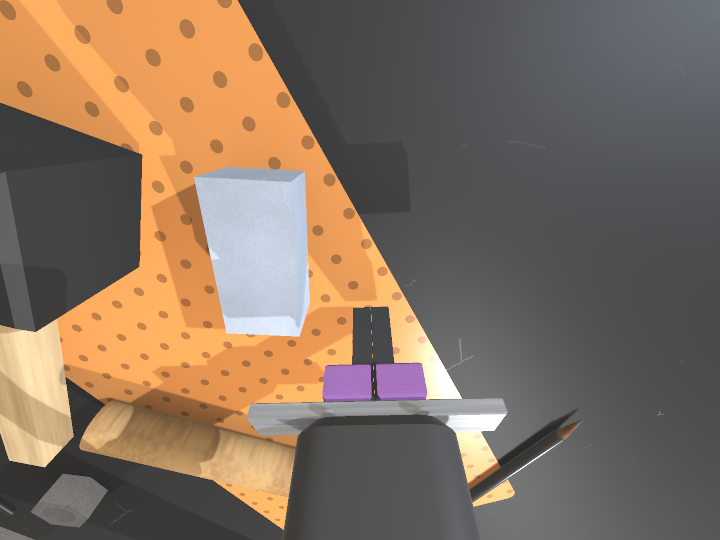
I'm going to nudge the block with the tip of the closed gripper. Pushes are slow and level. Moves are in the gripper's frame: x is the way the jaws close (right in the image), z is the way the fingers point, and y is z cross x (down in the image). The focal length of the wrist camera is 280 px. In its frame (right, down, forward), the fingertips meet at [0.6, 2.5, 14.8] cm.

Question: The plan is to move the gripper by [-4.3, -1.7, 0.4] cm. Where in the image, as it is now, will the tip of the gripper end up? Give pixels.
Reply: [284, 291]

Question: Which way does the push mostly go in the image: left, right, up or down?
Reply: left

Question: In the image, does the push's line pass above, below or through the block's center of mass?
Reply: Below it

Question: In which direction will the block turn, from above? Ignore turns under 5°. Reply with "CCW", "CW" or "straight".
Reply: CW

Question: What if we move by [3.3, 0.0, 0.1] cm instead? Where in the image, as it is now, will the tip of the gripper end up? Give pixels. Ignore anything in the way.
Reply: [434, 313]

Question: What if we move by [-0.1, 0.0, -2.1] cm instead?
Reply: [370, 352]
